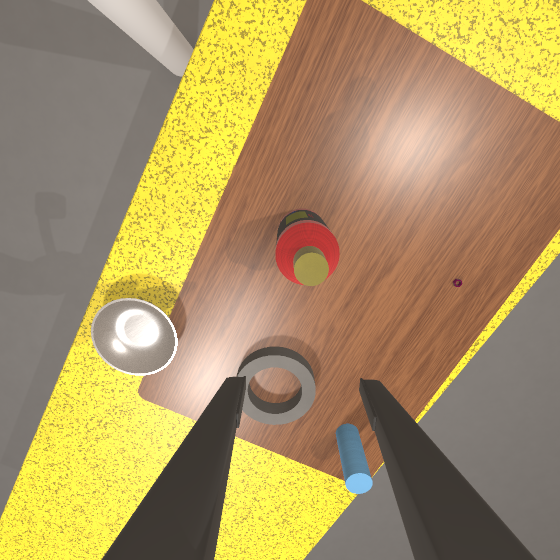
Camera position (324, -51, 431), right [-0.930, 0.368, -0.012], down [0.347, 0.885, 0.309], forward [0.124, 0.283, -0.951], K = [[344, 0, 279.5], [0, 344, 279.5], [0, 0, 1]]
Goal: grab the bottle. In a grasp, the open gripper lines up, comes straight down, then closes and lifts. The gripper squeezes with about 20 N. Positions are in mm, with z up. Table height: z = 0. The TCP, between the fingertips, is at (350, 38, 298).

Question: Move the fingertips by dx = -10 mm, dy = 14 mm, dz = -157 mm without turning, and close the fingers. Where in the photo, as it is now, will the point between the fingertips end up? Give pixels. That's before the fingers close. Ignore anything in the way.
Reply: (309, 287)

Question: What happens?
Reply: The fingers miss it, and close on air.
